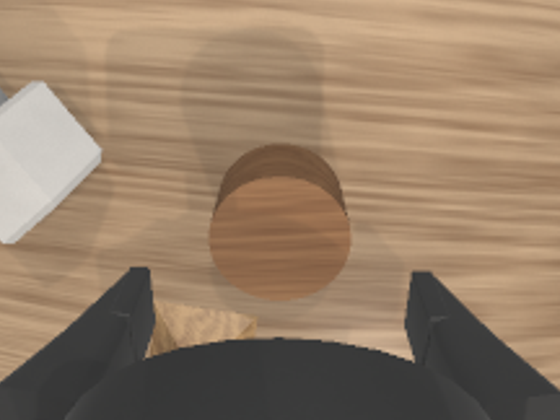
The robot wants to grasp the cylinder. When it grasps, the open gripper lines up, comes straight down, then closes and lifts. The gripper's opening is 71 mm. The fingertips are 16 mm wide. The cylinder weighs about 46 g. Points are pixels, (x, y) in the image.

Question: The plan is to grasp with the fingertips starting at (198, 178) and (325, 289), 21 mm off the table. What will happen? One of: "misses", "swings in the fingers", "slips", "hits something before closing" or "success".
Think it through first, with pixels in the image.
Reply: Way in: clear.
The fingers overlap it by 15 mm from their tips.
Width at the pads: 52 mm
Once gripped, the pads press on it head-on.
Weight: about 46 g
Center of mass: (280, 221), 8 mm horizontally from the middle of where it's gripped
The pads can hold that.
Answer: success
